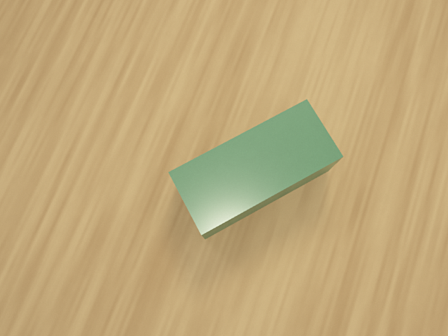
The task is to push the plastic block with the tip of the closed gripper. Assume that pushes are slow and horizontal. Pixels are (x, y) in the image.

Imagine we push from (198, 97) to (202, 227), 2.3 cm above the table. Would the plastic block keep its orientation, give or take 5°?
No.
